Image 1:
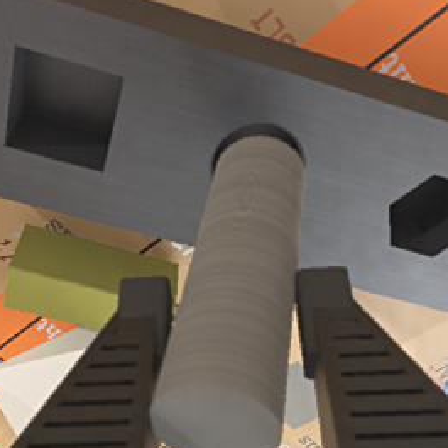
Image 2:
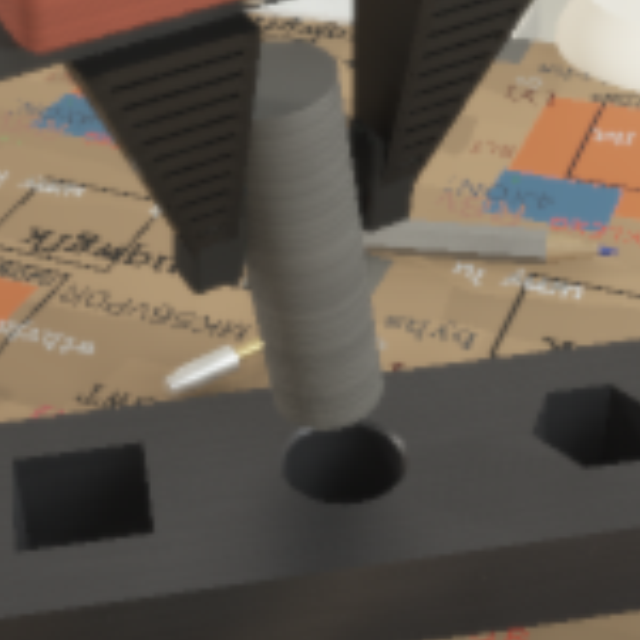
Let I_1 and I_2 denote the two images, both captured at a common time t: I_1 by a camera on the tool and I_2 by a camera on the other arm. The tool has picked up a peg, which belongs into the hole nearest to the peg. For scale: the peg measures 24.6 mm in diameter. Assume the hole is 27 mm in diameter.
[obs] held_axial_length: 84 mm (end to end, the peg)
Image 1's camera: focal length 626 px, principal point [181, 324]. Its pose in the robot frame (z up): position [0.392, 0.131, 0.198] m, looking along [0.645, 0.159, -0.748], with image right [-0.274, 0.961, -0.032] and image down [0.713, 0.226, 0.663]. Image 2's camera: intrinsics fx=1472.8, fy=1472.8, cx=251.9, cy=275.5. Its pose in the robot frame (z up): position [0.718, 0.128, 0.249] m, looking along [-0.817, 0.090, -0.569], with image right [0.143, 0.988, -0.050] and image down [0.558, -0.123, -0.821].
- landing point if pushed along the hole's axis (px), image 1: [256, 149]
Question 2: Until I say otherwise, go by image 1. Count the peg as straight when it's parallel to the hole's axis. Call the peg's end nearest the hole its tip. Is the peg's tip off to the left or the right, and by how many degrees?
The right, 9°
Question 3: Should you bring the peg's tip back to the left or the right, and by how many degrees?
The left, 9°
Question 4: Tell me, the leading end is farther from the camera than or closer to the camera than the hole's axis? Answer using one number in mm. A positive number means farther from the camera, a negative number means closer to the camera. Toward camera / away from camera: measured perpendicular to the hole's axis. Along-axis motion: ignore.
-6.0
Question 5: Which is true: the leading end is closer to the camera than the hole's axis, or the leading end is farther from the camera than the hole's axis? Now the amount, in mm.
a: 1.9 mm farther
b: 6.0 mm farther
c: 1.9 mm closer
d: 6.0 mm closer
d
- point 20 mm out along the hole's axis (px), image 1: [261, 202]
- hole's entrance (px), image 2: [343, 459]
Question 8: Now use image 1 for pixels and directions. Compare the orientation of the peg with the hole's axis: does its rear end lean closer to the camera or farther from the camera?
farther
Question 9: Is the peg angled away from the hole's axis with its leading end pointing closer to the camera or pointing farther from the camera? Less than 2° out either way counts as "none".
closer
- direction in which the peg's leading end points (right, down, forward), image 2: [0.16, 0.73, 0.67]
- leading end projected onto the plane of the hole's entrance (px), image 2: [329, 444]
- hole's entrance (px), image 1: [256, 168]
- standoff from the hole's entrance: 16.5 mm
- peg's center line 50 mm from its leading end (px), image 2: [296, 217]
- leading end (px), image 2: [327, 388]
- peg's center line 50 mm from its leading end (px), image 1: [237, 302]
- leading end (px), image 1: [259, 177]
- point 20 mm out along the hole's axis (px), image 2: [342, 390]
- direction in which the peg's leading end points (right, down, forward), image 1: [0.18, -0.71, 0.68]
